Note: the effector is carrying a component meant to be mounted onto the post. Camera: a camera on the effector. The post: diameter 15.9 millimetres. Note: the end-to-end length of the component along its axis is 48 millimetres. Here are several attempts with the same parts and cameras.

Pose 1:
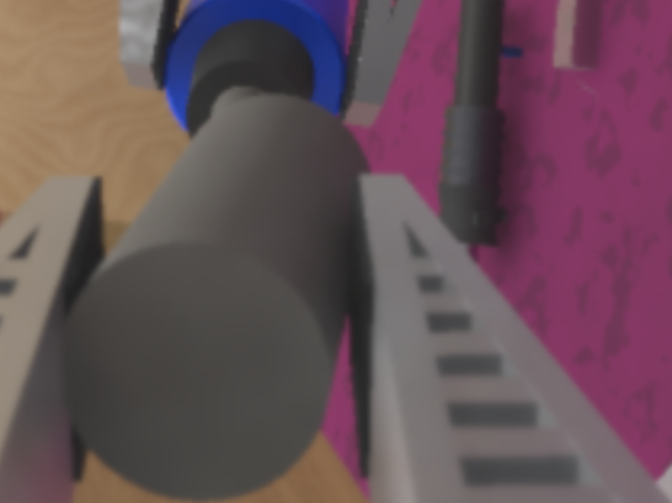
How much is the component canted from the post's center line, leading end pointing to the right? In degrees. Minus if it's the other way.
5.0

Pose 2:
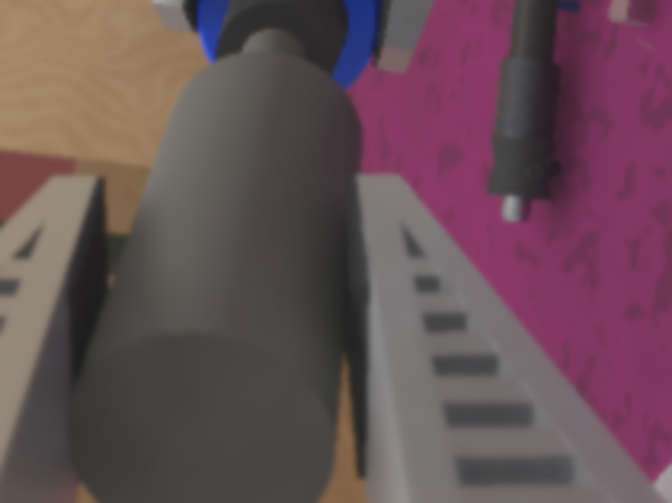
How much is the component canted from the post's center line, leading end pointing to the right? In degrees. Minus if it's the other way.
-2.8

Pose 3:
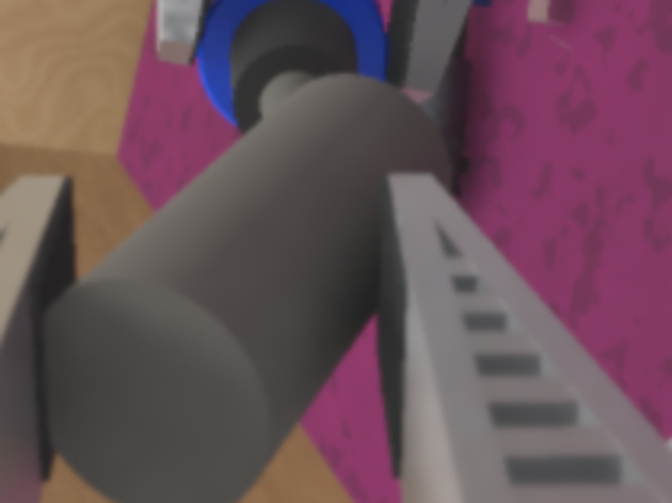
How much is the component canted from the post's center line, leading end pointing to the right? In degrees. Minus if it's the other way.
22.6
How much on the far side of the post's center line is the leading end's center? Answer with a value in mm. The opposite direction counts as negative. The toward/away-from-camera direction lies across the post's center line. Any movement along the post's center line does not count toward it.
1.2

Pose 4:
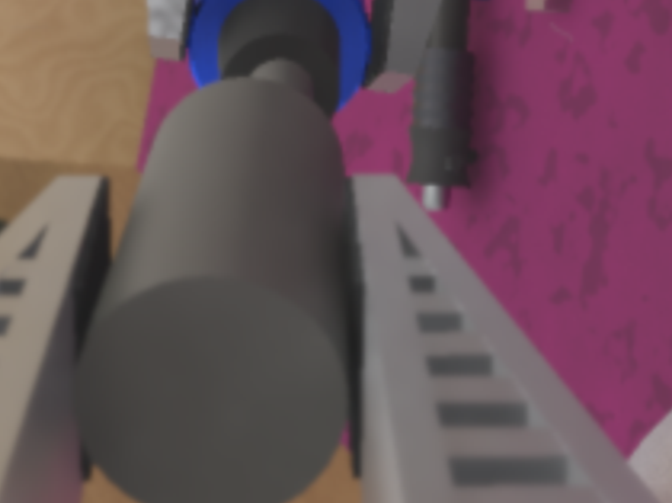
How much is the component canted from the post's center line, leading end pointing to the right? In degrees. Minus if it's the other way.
2.5
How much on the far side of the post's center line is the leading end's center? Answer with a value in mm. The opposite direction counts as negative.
0.7

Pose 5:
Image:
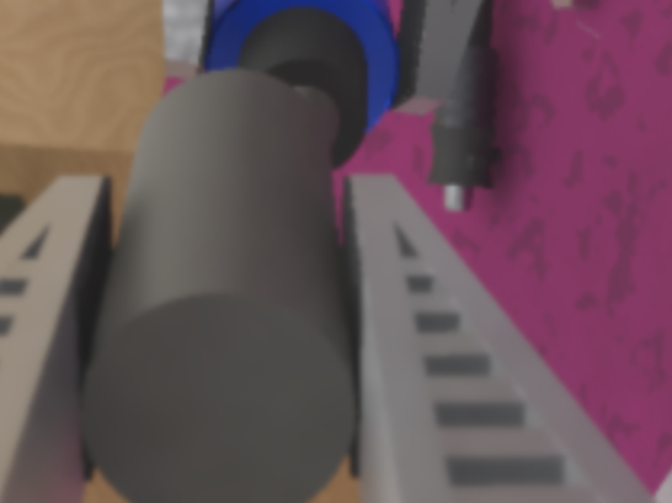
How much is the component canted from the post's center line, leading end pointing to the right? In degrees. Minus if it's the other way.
-0.6

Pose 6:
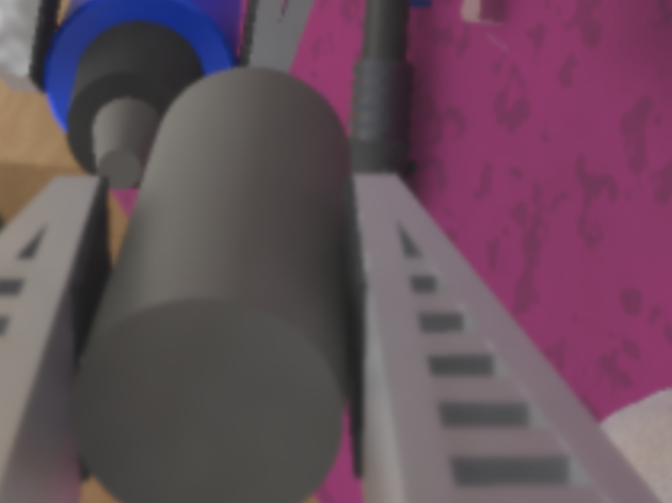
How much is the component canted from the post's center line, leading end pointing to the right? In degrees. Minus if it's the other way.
3.3
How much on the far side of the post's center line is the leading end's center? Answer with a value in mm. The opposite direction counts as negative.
-4.8

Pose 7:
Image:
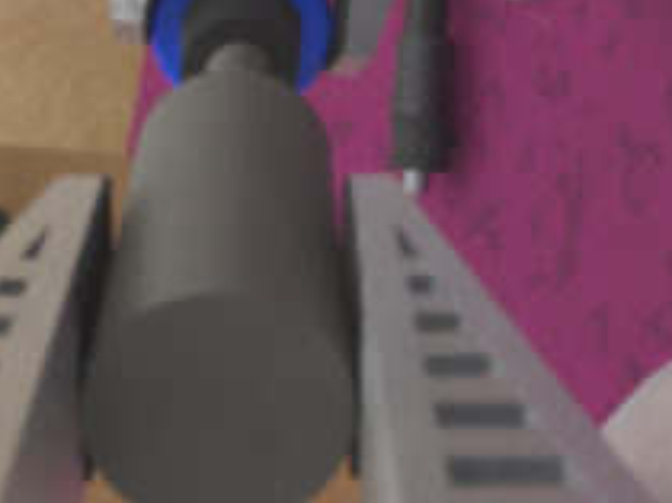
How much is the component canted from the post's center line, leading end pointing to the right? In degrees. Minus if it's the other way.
0.0
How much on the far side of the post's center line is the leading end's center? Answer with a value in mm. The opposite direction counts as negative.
0.0
